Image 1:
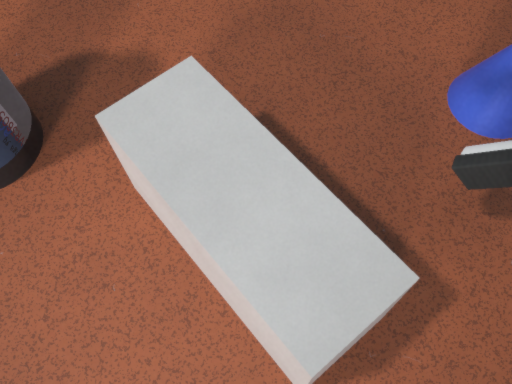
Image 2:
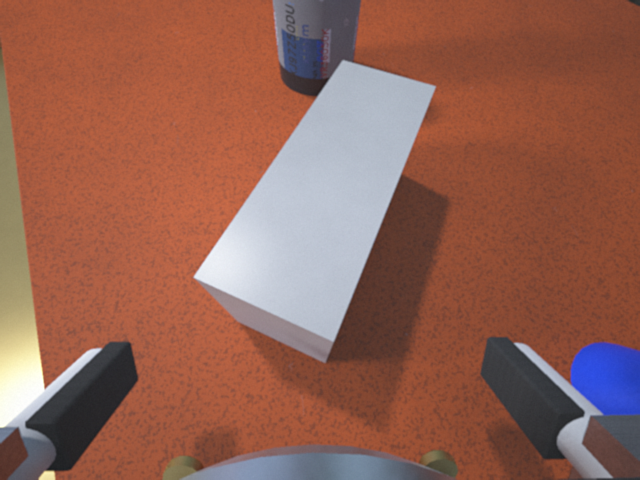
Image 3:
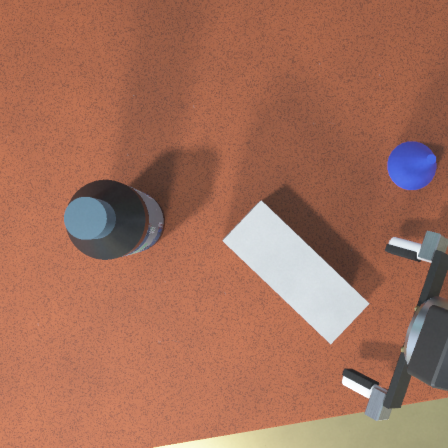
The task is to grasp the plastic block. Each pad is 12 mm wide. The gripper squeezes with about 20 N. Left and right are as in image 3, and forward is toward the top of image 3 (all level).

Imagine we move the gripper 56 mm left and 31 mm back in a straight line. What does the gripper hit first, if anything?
The plastic block
